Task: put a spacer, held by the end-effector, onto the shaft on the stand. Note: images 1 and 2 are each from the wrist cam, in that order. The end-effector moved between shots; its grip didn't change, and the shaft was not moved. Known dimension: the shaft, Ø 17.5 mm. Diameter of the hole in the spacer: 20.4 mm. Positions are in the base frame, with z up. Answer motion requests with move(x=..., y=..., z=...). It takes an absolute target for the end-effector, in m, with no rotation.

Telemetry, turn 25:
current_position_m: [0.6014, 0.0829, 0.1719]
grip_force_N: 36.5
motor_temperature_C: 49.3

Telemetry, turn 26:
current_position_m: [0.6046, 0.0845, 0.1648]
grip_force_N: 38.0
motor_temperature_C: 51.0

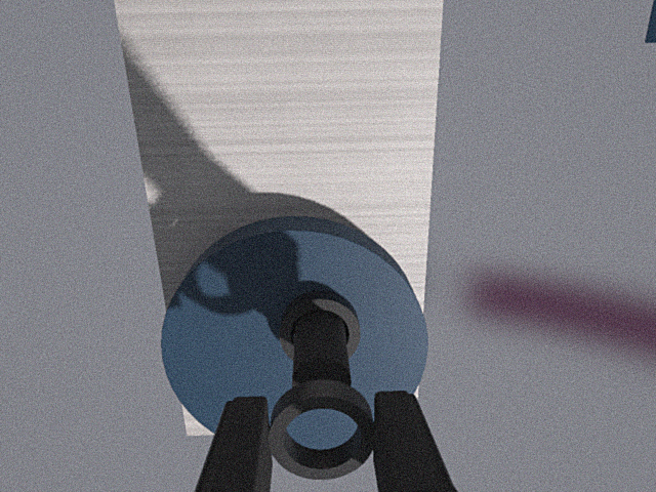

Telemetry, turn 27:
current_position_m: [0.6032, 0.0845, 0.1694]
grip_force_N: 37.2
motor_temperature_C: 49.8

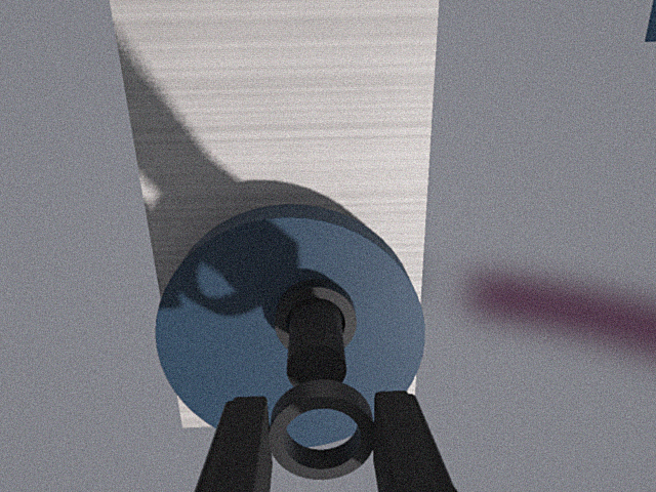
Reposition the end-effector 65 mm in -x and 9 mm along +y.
move(x=0.5382, y=0.0935, z=0.1694)
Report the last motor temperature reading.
49.8 C
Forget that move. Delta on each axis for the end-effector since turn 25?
[0.0018, 0.0016, -0.0025]
